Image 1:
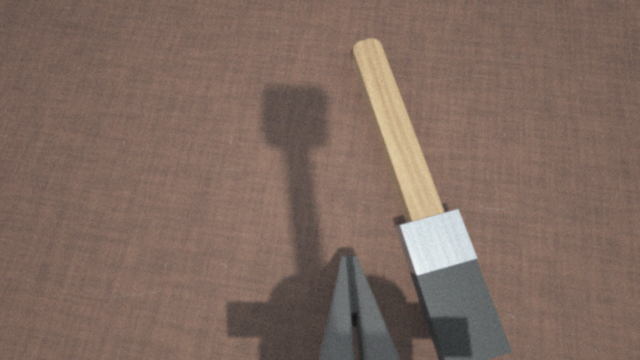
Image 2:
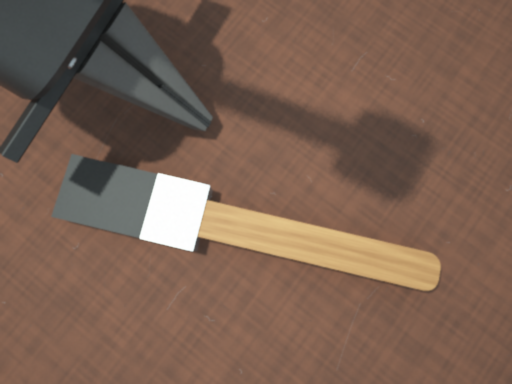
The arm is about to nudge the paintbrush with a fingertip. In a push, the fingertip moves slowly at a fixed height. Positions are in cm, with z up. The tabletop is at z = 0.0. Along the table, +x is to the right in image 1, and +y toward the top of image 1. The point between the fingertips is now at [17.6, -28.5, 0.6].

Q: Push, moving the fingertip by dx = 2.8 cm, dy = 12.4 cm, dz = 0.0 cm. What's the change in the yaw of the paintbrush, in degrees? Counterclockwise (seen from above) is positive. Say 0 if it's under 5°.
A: -11

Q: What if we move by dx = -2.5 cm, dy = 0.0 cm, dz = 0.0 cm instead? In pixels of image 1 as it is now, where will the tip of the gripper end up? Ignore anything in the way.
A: [303, 263]

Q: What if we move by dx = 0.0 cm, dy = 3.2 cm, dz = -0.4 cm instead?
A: [347, 206]
